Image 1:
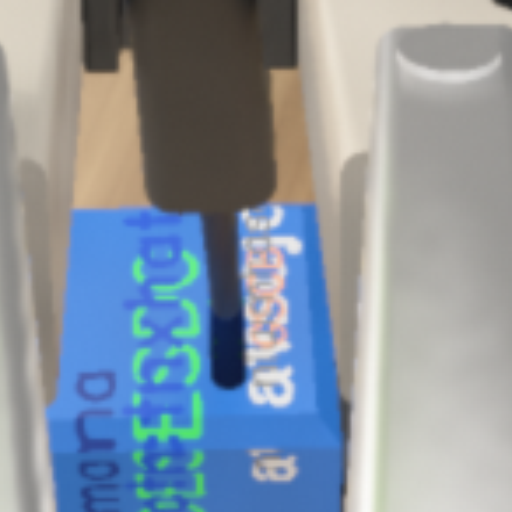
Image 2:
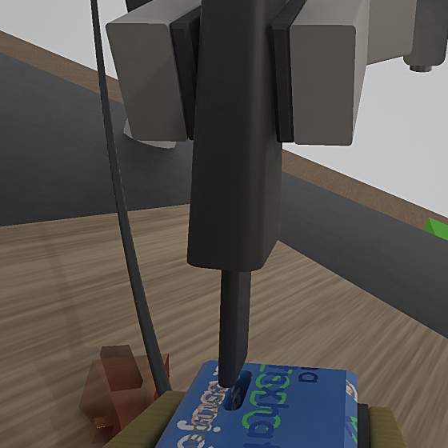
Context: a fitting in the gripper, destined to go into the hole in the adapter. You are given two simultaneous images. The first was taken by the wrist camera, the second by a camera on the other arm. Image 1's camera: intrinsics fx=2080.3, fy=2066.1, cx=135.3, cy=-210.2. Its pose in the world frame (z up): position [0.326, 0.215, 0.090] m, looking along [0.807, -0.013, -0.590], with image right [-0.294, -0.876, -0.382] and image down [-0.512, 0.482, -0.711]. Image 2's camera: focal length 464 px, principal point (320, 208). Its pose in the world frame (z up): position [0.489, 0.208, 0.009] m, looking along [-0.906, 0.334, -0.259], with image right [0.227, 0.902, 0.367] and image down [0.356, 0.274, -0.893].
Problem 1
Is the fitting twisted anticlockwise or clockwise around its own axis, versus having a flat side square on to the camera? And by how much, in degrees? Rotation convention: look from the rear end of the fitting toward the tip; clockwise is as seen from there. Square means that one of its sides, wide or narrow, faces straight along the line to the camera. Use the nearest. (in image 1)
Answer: 3° clockwise
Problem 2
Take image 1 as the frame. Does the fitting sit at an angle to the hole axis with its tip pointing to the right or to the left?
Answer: right
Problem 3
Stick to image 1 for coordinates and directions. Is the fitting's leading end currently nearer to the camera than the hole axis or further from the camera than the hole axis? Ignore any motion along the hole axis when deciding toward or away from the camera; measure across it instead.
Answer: further
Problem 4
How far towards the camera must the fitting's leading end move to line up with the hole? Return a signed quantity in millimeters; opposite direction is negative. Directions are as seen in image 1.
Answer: 3
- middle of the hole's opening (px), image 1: (227, 335)
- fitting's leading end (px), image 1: (225, 269)
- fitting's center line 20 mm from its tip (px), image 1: (207, 100)
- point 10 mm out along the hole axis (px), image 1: (225, 257)
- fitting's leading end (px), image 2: (233, 369)
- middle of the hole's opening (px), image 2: (238, 389)
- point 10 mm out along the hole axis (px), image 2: (237, 328)
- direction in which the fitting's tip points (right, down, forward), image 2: [-0.08, 0.97, 0.24]
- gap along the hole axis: 5 mm
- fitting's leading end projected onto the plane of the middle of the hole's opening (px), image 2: (233, 399)
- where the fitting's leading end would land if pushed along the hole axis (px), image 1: (226, 308)
